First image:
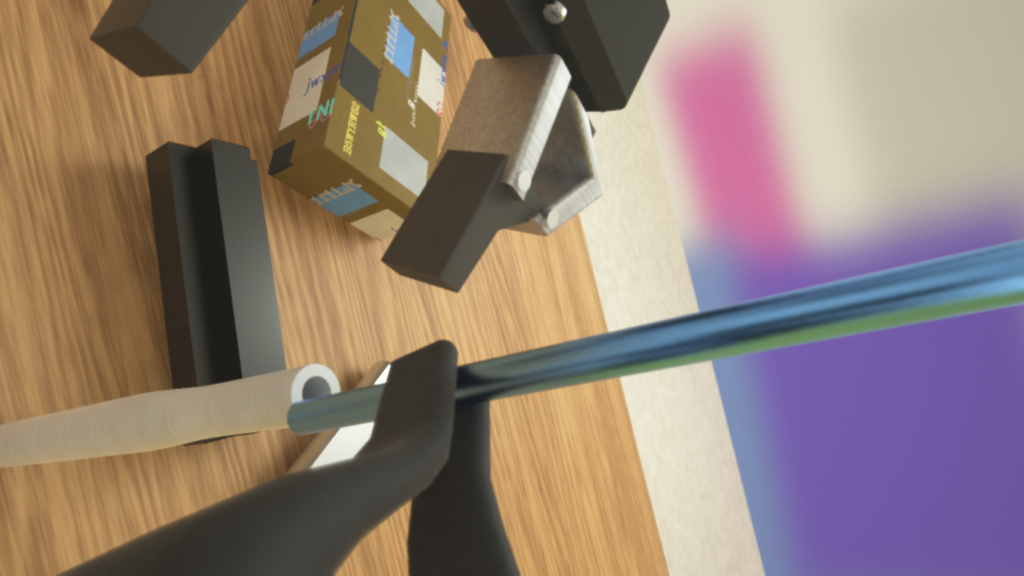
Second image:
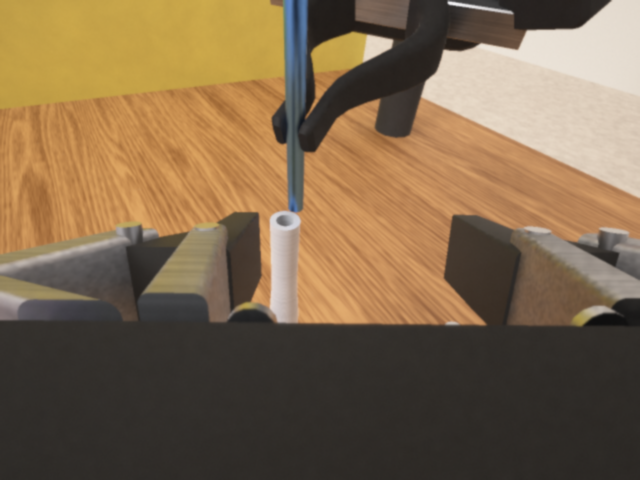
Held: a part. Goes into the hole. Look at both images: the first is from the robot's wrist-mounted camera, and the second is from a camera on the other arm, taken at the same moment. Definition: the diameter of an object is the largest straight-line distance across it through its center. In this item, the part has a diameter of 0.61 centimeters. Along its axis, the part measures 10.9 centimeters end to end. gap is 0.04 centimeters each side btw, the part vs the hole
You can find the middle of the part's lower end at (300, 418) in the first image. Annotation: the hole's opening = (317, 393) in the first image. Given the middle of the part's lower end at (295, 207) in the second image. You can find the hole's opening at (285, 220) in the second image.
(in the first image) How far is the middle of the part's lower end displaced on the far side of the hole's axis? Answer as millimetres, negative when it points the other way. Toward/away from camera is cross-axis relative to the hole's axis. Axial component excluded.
-5.7

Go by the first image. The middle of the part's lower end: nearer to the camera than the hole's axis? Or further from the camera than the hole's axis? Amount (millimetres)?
nearer, 5.7 mm

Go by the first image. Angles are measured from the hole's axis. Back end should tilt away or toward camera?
toward

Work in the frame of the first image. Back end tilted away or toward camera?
away

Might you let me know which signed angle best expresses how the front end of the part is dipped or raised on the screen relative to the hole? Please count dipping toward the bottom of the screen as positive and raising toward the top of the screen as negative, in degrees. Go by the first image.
+3°

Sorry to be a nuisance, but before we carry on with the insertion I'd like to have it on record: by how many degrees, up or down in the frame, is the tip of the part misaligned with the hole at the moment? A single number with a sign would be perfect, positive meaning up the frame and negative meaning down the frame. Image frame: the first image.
-3°
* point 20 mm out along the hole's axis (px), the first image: (393, 380)
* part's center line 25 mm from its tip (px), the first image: (408, 396)
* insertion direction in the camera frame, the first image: [-0.84, 0.21, 0.49]
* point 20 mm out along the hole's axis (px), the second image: (285, 174)
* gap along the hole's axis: 2.0 mm
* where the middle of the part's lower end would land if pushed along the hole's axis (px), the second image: (295, 211)
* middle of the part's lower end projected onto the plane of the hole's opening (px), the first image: (293, 419)
